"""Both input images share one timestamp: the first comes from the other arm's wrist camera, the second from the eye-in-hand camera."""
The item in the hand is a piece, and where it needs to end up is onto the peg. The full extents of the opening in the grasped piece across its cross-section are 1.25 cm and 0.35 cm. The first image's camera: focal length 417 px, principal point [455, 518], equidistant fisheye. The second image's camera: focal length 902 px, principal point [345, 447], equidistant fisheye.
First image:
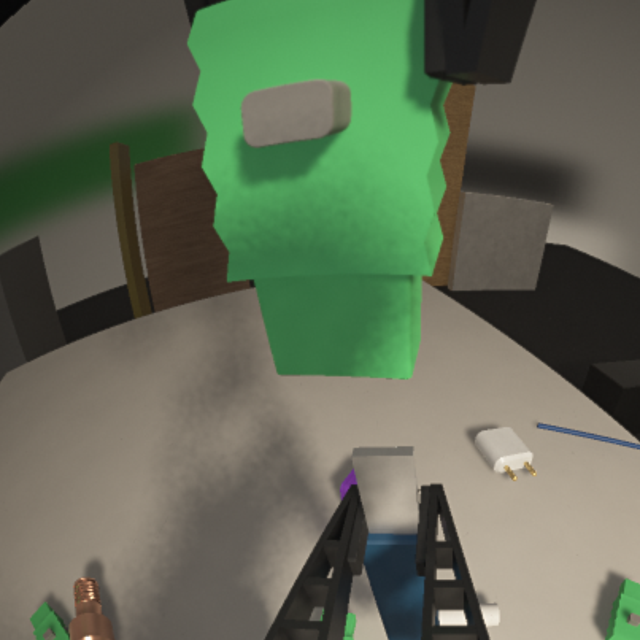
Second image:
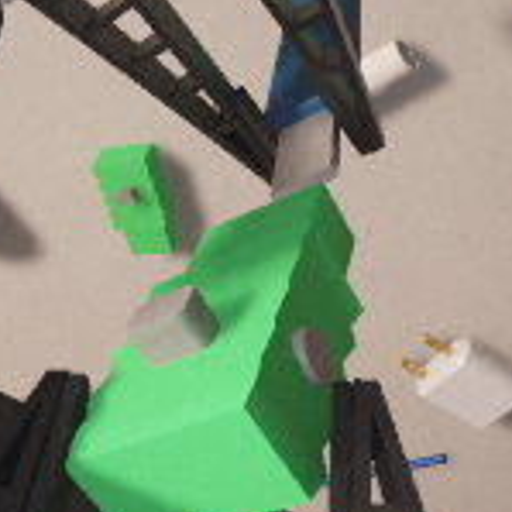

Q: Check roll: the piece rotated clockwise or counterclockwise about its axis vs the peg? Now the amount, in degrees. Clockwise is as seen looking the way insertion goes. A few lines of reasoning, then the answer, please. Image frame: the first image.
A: Across its leading end, its midline runs from [288, 355] to [416, 359]
Matched to the peg, that would run from [286, 357] to [416, 357]
So it's rolled about 3° clockwise
So: 3° clockwise
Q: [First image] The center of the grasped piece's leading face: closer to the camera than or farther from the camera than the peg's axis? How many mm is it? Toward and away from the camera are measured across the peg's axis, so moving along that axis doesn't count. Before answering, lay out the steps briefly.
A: The first image: leading end at [349, 356], peg at [382, 451]
The second image: leading end at [279, 235], peg at [303, 186]
Let g be the gap along the axis, d the offset away from the first image's camera, and s the offset to the right in the first image
s ≈ -2.8 mm
In the first image it looks 14.3 mm out along the axis: 0.77 g + 0.63 d + 0.01 s = 14.3
In the second image it looks -2.6 mm across the axis (right is positive): 0.79 d - 0.62 s = -2.6
Solving: g = 23.1 mm, d = -5.5 mm
So: 5.5 mm closer
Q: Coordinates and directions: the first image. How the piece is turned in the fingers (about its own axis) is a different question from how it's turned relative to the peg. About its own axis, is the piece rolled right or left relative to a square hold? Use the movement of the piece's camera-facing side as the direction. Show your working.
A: Across its leading end, its midline runs from [288, 355] to [416, 359]
Square in the fingers, that would run from [305, 338] to [402, 378]
So it's rolled about 29° right
So: right
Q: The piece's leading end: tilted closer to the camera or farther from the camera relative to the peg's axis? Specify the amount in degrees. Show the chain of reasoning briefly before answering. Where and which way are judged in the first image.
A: If it were straight, the piece would be seen about 64° from end-on
It's seen about 56° from end-on
Its back end leans 64 - 56 = 8° closer to the camera, so its leading end points farther from the camera
So: 8° farther
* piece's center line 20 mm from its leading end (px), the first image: [336, 221]
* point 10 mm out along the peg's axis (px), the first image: [375, 406]
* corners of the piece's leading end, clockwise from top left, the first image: [299, 337], [421, 340], [411, 381], [275, 376]
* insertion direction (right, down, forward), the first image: [0.00, 0.65, 0.76]
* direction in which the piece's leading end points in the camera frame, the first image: [-0.07, 0.55, 0.83]
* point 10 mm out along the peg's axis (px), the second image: [300, 219]
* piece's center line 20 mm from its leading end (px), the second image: [246, 316]
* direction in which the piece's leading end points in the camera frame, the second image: [0.14, -0.68, 0.72]
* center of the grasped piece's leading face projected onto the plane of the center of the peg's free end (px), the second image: [290, 154]
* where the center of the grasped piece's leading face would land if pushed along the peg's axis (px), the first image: [370, 473]
